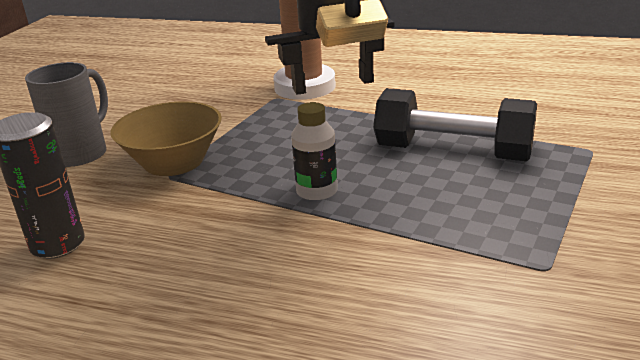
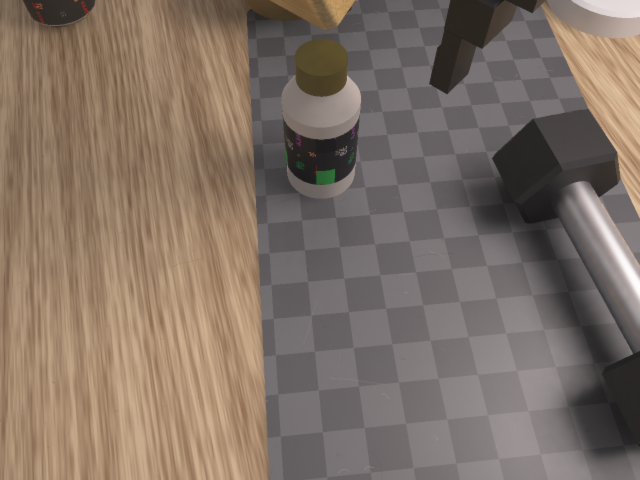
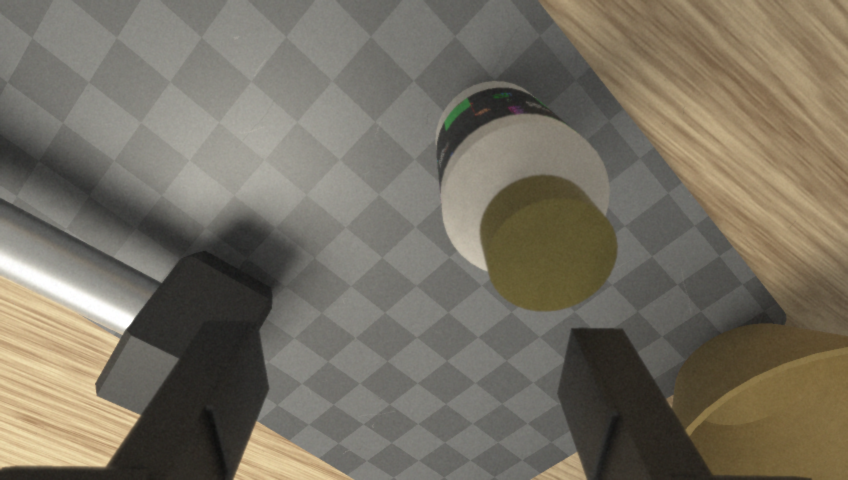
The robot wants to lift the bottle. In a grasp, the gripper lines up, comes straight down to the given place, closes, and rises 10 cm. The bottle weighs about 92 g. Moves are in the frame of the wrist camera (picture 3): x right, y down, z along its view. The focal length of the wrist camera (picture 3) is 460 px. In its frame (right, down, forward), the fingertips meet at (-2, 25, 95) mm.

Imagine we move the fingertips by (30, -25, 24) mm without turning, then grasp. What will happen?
It's held firmly, and lifts cleanly.

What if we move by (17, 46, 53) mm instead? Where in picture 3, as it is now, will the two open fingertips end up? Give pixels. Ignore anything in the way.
(373, 457) and (565, 460)

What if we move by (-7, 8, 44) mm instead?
(292, 345) and (497, 349)

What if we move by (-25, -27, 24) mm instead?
(197, 226) and (438, 231)

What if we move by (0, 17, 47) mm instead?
(317, 372) and (517, 376)

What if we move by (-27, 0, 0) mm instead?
(133, 356) and (433, 361)

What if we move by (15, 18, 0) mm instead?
(338, 441) and (636, 446)

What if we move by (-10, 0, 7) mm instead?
(229, 347) and (507, 352)

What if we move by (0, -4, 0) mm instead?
(264, 338) and (563, 343)
